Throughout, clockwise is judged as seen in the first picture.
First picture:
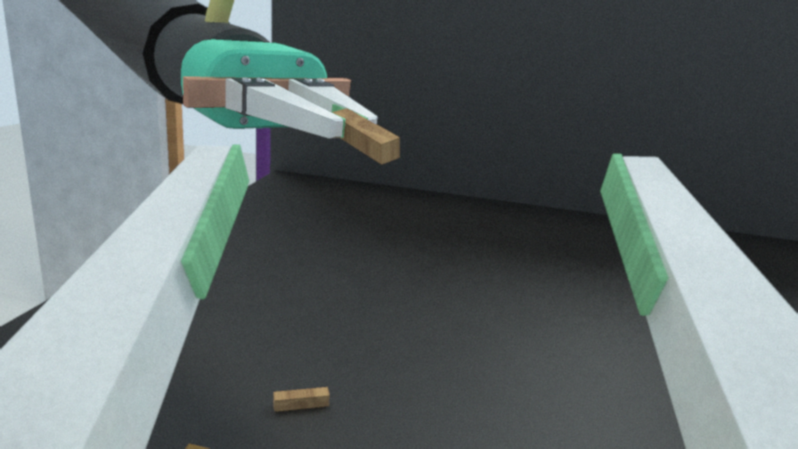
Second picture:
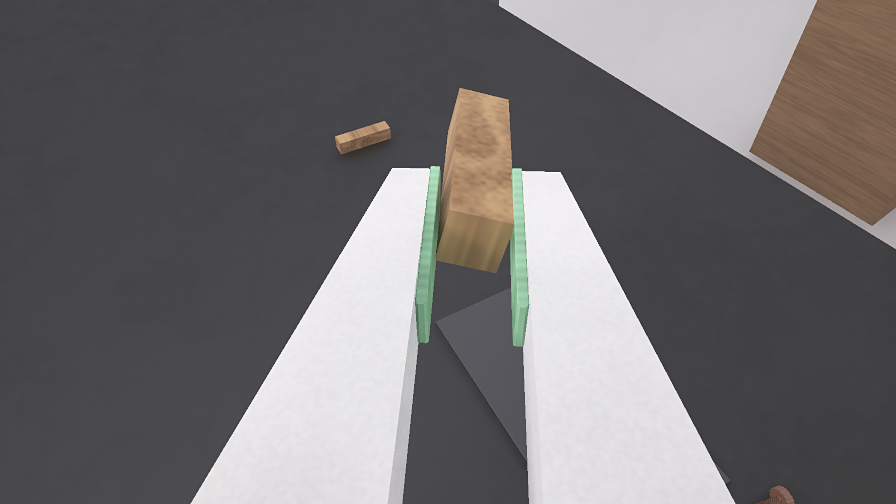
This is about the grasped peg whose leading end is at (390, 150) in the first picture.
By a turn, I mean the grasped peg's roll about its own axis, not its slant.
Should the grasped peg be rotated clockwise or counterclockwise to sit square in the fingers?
clockwise
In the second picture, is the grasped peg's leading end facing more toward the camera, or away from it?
away
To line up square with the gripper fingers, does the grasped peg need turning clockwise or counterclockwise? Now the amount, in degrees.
clockwise, 13°
